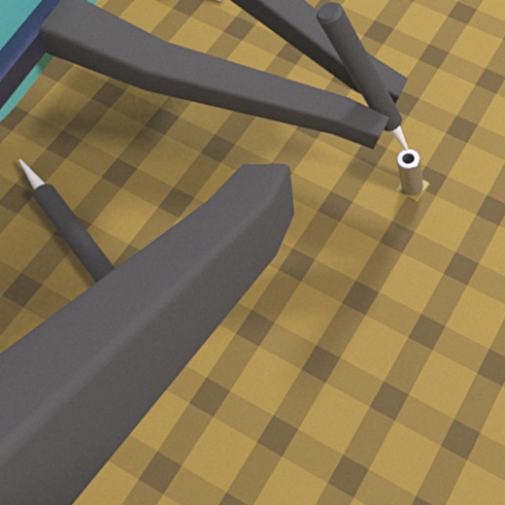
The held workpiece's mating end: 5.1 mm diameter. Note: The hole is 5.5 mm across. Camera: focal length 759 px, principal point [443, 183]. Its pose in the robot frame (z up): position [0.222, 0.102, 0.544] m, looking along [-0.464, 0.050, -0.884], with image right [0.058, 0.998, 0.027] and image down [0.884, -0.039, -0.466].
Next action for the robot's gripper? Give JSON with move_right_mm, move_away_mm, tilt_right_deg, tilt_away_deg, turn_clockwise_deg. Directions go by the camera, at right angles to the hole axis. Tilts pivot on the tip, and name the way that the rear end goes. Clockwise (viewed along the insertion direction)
{"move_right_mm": 0.0, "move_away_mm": 0.0, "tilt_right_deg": 13, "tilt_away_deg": -3, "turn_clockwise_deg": 0}
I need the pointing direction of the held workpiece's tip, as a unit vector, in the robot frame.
[0.07, 0.28, -0.96]
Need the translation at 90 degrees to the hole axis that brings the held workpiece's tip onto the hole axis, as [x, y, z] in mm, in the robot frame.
[0.0, 0.0, 0.0]
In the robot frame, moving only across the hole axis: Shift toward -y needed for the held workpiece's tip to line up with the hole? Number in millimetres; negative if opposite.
0
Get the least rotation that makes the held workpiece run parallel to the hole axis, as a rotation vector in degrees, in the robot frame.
[-13, 2, 0]
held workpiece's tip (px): [406, 149]
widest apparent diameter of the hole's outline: 13 px
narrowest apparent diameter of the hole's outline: 11 px
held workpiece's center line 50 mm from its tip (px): [363, 73]
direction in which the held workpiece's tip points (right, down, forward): [0.26, 0.50, 0.83]
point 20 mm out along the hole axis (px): [404, 131]
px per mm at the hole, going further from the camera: 2.1
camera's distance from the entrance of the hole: 31.2 cm
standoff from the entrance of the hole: 7 mm
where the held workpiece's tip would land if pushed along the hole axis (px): [408, 158]
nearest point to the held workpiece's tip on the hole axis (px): [407, 149]
